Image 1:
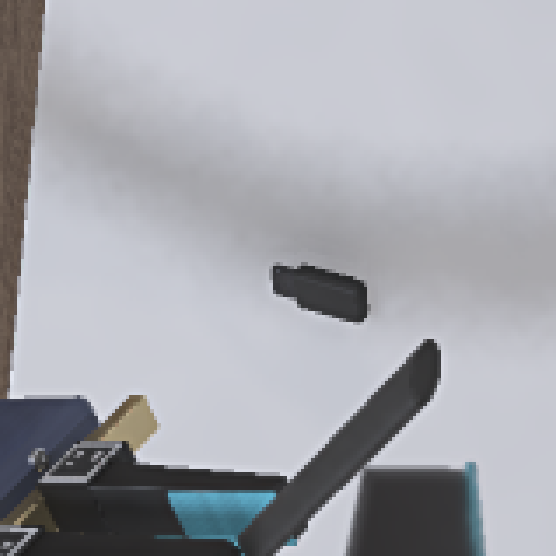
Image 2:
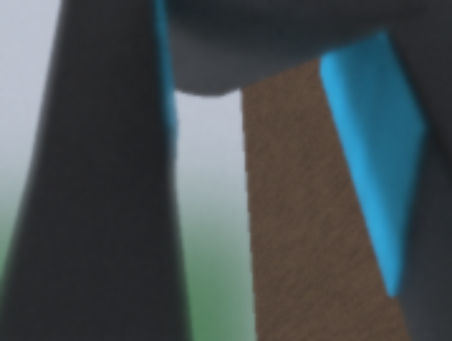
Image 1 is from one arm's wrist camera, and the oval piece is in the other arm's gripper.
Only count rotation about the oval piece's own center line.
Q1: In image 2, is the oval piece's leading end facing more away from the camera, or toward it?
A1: away
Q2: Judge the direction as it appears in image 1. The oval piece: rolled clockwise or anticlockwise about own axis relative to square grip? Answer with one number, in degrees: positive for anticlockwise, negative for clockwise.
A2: 20
